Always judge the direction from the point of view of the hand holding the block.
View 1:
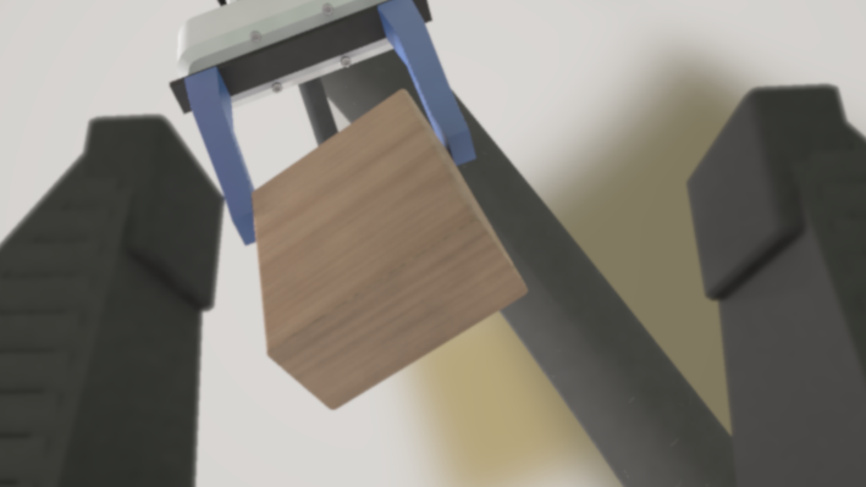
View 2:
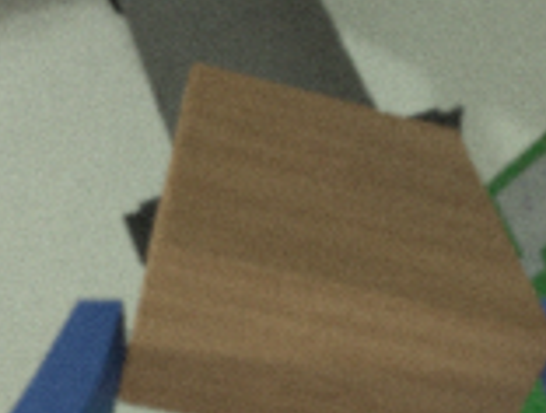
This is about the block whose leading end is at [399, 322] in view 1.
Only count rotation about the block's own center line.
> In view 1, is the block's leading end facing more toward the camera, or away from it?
toward

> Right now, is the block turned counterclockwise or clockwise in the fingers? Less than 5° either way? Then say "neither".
clockwise
